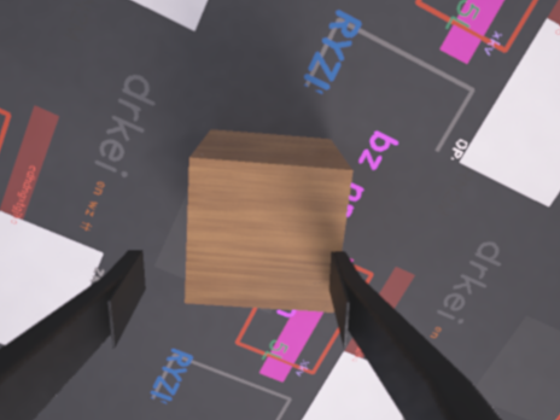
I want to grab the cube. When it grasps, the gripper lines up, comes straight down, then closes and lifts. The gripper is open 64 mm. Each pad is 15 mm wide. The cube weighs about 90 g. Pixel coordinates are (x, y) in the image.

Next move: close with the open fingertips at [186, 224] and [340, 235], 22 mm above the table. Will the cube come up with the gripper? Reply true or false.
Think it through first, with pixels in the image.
Way in: clear.
The fingers overlap it by 31 mm from their tips.
Width at the pads: 52 mm
Once gripped, the pads press on it head-on.
Weight: about 90 g
Center of mass: [266, 212], 10 mm horizontally from the middle of where it's gripped
The pads can hold that.
Answer: true
